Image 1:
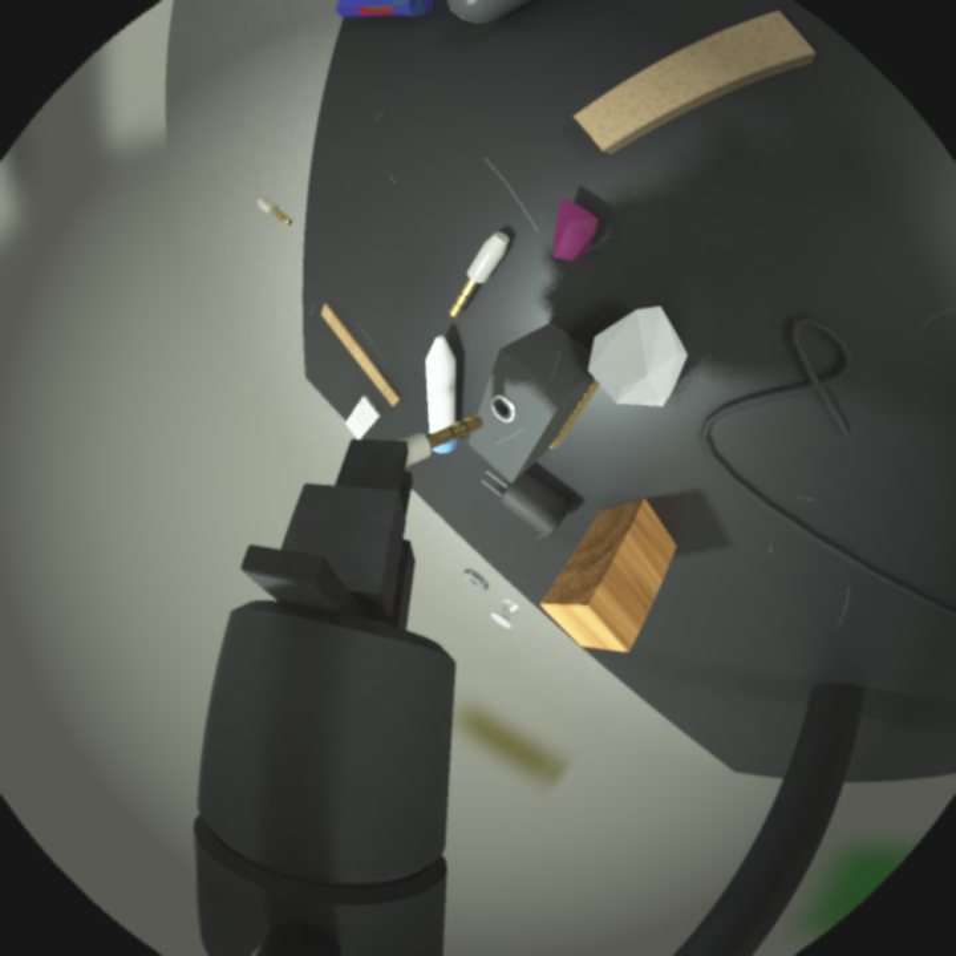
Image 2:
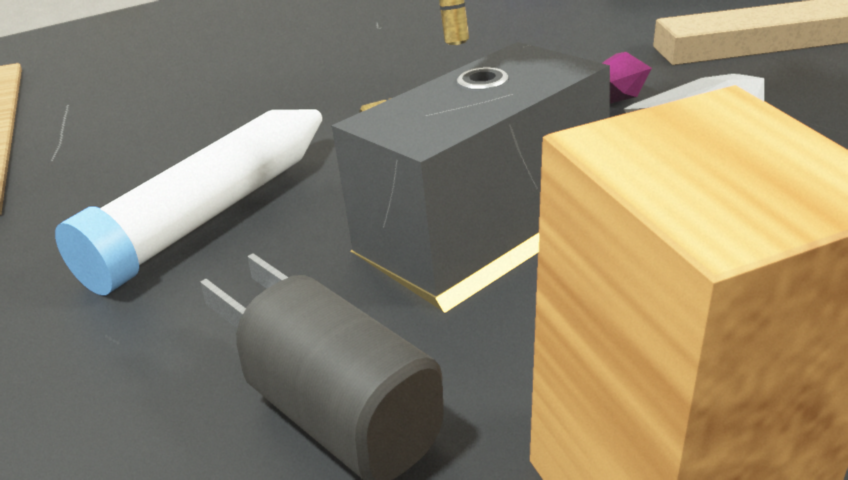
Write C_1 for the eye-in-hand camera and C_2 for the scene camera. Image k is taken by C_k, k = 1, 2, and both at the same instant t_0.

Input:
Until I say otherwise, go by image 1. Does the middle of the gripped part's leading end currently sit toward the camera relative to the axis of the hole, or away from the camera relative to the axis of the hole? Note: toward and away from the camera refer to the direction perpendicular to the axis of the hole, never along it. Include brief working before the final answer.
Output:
Image 1: tip at (479,420), hole at (502,409)
Image 2: tip at (457,43), hole at (482,76)
Let g be the gap along the axis, d the offset away from image 1's camera, and s the offset downward in image 1
s ≈ -1.9 mm
In image 1 it looks 11.1 mm out along the axis: 0.78 g + 0.63 d = 11.1
In image 2 it looks -5.9 mm across the axis (right is positive): -0.92 d + 0.39 s = -5.9
Solving: g = 9.7 mm, d = 5.6 mm
Answer: Away
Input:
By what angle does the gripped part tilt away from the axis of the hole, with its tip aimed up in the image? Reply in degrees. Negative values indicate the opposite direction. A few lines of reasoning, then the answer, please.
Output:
Tip at (479,420)
30 mm back along its center line: (423,444)
If it were straight, that would be at (430,457)
The difference has a component of 14.0 px up in the image
At about 2.49 px/mm, that's 14.0 / 2.49 = 5.6 mm
Its rear end leans asin(5.6 / 30) = 11° that way, so its tip points down in the image
Answer: -11
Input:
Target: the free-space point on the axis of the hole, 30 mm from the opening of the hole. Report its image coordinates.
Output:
(455,444)
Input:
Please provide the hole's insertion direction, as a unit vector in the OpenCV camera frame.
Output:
[0.66, -0.57, 0.49]
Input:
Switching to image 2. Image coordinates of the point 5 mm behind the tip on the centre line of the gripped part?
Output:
(454,23)
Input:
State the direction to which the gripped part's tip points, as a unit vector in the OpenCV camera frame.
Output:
[0.14, 0.92, 0.36]
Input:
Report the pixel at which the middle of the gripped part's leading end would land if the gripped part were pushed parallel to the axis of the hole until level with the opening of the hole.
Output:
(460,79)
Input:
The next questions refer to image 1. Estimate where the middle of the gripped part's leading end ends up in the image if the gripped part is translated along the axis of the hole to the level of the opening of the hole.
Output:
(493,410)
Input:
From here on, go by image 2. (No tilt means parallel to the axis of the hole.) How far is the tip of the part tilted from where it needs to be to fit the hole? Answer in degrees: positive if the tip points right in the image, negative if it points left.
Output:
+3°
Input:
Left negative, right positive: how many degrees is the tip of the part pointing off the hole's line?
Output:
3°
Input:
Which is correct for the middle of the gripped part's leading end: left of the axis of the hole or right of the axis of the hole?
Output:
Left
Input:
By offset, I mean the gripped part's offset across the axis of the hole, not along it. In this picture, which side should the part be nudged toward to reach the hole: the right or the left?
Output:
It should be nudged toward the right.
